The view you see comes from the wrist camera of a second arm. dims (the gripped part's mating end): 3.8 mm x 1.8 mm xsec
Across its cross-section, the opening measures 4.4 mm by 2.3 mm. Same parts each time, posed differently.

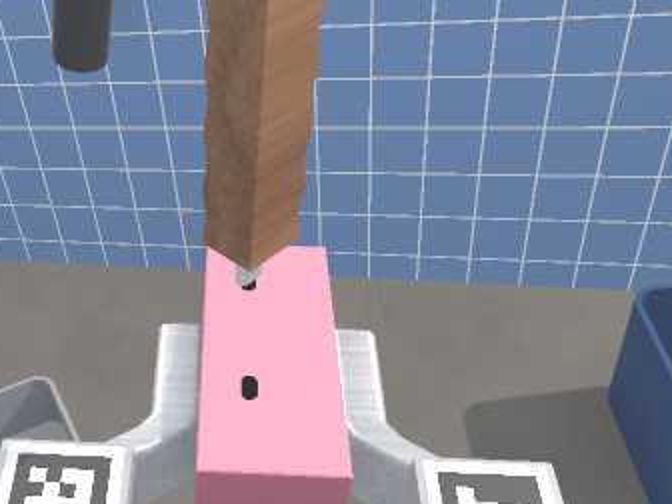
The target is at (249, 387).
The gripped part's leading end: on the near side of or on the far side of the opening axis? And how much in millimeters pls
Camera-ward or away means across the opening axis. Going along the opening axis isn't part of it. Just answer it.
2.8 mm to the near side
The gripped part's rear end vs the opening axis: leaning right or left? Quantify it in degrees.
0.0°
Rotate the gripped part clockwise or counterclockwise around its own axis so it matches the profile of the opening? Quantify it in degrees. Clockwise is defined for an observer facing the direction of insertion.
41.9° counterclockwise
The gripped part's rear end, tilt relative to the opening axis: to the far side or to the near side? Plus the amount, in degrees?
0.0°
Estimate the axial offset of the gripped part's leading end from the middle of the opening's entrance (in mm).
21.9

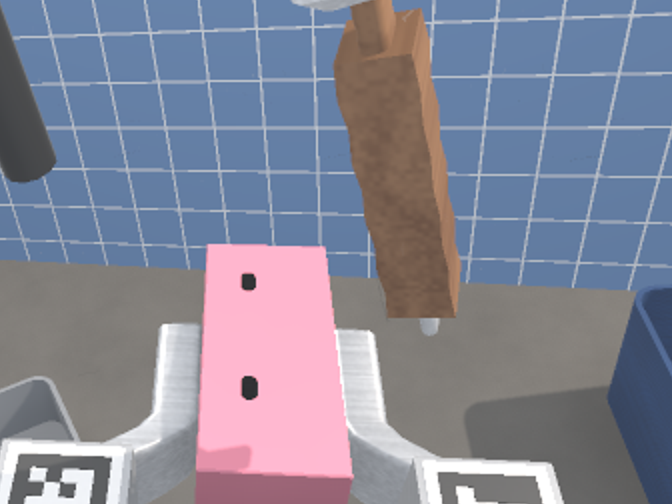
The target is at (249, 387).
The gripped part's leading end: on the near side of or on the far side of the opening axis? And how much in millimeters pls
1.0 mm to the near side
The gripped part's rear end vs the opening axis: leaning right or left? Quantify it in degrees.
17.4° left
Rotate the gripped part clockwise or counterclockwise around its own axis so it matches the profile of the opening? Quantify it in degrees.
14.5° counterclockwise
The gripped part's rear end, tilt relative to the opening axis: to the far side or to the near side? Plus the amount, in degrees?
5.0° to the near side
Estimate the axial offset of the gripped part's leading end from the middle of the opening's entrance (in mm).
17.8

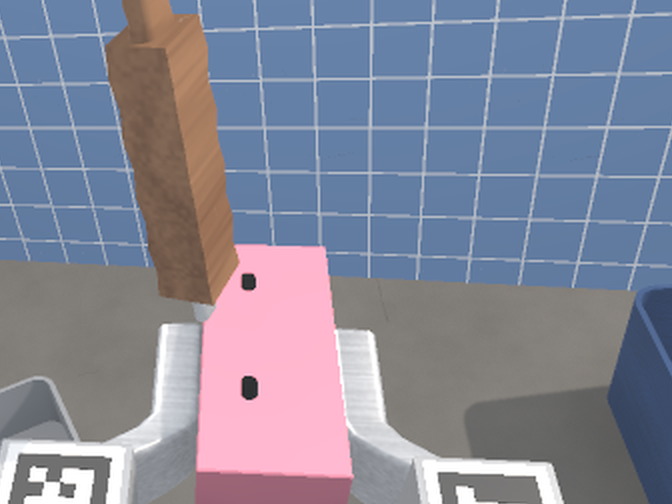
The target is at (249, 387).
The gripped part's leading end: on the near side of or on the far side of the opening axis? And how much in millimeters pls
0.1 mm to the far side
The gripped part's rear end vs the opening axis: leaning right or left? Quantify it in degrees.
9.2° left
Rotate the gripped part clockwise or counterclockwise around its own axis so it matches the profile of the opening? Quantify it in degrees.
21.7° counterclockwise
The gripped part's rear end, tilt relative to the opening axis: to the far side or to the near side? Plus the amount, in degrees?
1.7° to the far side
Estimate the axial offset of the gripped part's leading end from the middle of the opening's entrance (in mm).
13.4

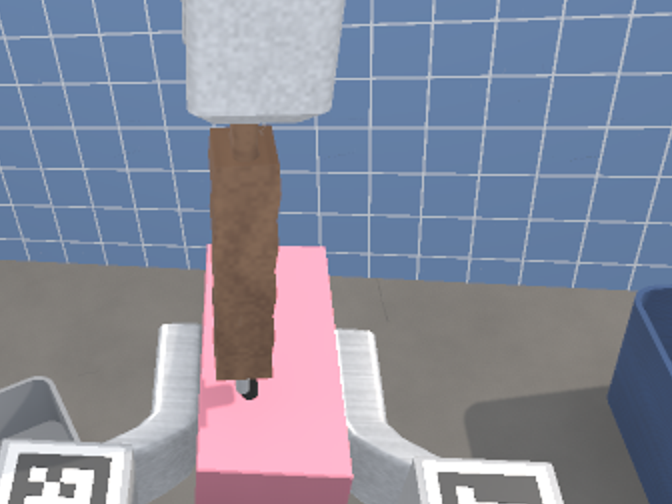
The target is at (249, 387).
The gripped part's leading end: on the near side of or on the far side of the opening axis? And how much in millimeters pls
0.8 mm to the near side
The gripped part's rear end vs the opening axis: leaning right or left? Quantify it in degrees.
2.2° left
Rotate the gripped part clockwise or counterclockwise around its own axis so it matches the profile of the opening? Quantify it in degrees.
4.7° clockwise
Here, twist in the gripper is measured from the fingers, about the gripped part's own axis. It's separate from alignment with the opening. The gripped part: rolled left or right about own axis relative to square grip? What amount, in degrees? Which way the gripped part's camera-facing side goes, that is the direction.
0.0°
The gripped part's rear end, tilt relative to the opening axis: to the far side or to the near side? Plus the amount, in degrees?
0.0°
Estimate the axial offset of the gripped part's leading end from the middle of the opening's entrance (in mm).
1.5

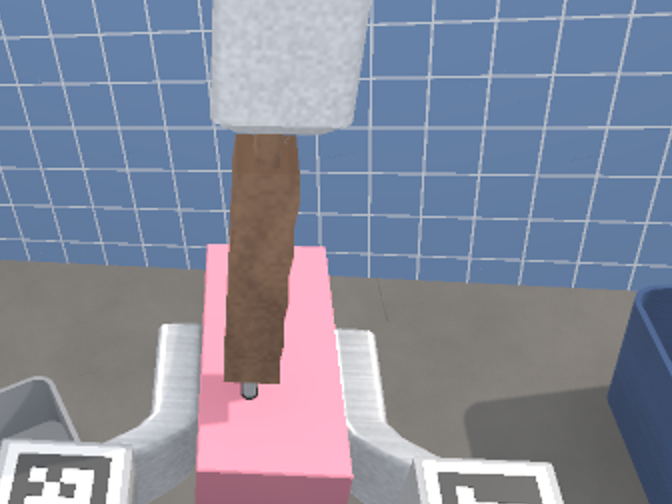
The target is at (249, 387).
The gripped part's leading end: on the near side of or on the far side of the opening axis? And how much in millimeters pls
0.0 mm
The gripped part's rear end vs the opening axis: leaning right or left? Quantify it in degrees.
0.0°
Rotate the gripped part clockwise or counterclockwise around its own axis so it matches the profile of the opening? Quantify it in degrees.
0.0°
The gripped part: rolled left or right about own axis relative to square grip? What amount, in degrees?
0.0°
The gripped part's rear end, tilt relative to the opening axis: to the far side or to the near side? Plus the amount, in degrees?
0.0°
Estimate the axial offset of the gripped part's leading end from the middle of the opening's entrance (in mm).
0.1

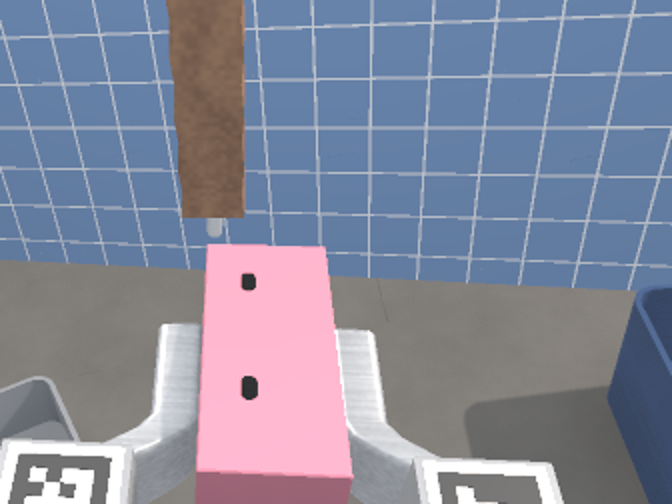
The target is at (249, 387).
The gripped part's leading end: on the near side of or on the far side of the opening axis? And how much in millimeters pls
4.9 mm to the far side
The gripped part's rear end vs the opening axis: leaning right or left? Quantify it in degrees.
2.5° left
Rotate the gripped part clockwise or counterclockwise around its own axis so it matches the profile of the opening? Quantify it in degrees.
0.4° counterclockwise
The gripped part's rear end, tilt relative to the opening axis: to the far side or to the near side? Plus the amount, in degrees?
6.8° to the near side
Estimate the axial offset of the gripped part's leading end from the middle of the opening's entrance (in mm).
23.1

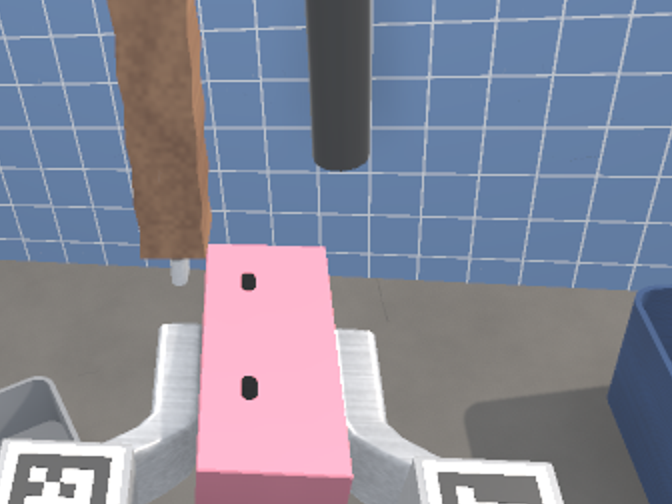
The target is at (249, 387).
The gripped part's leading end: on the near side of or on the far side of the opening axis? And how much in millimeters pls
3.1 mm to the near side
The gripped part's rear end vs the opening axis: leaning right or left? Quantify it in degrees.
4.4° left
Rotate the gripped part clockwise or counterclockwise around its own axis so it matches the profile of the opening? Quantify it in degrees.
3.3° counterclockwise
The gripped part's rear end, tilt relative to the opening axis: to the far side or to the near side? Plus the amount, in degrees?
4.5° to the far side
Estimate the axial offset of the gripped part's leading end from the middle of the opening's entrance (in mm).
22.1

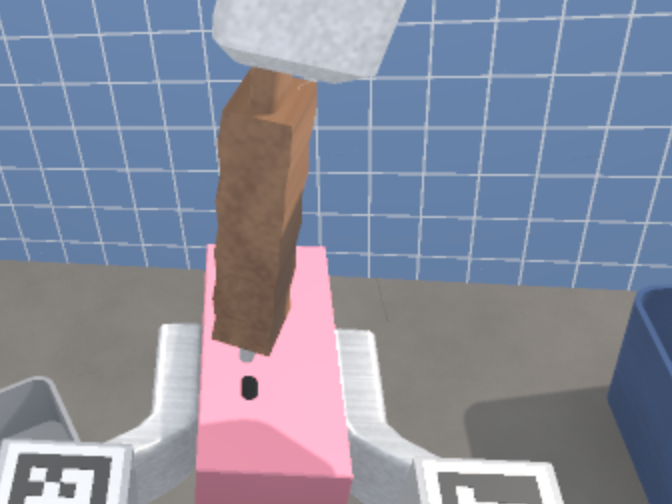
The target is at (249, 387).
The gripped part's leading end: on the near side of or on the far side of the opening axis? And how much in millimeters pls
3.4 mm to the near side
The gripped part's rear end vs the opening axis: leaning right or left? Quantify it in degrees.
0.4° right
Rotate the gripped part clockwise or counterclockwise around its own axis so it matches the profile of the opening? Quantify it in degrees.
19.5° counterclockwise
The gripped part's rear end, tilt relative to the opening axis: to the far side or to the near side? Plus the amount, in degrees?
4.3° to the near side
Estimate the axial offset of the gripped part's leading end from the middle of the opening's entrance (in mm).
10.3
